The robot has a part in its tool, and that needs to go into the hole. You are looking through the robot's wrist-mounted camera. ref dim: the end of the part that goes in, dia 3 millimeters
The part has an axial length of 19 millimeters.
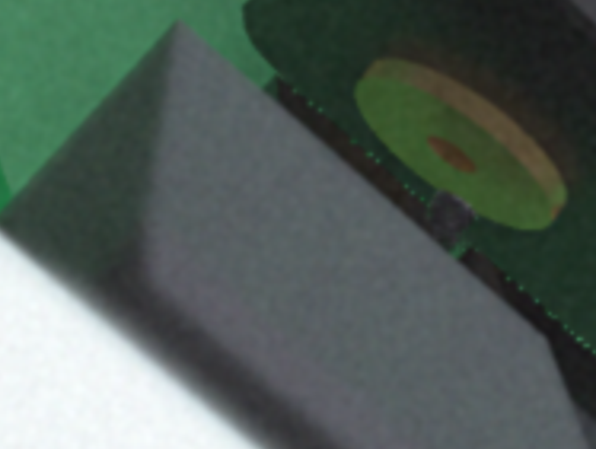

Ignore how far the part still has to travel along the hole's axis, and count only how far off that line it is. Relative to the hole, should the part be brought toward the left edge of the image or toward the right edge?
It should be brought toward the left edge.
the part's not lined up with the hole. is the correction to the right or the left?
to the left
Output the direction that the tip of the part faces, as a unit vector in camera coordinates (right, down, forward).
[0.59, -0.77, 0.23]
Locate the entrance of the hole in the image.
(451,154)
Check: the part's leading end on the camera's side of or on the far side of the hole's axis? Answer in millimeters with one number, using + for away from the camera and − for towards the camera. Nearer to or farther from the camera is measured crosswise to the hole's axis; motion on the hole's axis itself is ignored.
0.5
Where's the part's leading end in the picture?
(458,202)
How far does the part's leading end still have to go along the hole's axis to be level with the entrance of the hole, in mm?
2.1 mm
